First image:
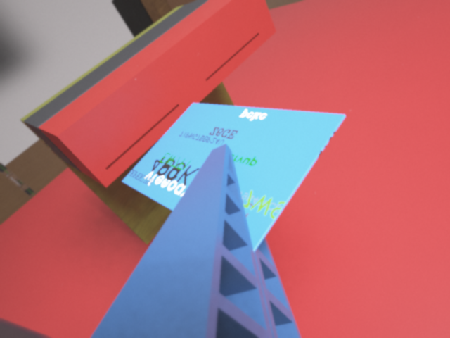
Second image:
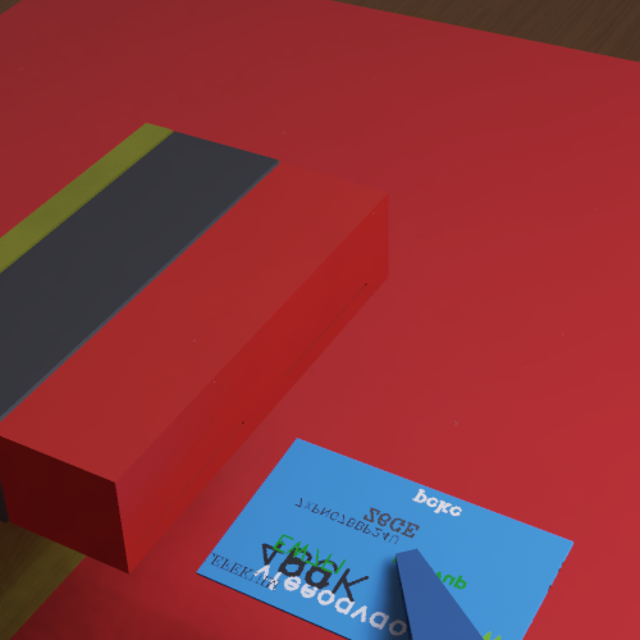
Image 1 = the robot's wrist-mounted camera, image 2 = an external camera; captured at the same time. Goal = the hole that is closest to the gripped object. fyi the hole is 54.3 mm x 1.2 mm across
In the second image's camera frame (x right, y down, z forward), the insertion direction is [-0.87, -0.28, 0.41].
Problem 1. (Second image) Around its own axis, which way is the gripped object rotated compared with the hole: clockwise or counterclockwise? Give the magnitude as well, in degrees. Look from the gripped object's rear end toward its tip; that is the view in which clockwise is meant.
Counterclockwise, 6 degrees
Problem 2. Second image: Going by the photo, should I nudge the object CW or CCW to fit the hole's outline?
Nudge it 6° CW.
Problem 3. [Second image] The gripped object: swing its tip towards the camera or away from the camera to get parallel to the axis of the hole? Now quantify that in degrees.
0 degrees
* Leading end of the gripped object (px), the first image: (159, 140)
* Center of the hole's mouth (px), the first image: (144, 134)
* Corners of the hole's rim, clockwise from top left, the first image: (106, 166), (176, 104), (177, 106), (108, 168)
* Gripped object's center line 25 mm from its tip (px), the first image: (187, 148)
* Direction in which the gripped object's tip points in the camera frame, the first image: [-0.64, -0.20, 0.74]
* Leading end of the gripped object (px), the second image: (248, 503)
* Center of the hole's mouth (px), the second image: (194, 478)
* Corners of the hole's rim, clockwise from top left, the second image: (241, 422), (242, 426), (142, 539), (141, 536)
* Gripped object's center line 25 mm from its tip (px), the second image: (326, 534)
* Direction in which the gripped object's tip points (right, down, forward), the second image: [-0.87, -0.28, 0.41]
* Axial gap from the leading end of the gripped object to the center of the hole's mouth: 19 mm
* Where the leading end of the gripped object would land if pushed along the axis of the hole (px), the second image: (191, 480)
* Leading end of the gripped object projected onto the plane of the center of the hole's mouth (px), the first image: (142, 136)
